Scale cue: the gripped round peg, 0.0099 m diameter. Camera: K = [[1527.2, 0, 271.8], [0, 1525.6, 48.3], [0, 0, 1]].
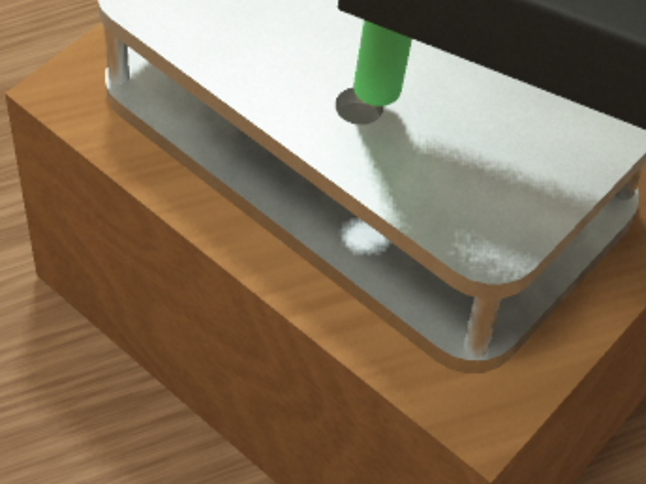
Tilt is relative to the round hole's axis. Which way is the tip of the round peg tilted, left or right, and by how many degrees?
Left, 2 degrees

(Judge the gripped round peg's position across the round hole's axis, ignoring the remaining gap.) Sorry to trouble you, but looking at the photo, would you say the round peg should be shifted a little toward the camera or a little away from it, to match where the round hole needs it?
away

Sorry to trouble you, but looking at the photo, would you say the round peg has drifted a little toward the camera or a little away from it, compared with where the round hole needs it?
toward

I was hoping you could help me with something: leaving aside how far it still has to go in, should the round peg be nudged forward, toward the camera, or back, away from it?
back

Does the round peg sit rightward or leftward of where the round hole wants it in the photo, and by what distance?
Rightward, 3.3 mm

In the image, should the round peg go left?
Yes
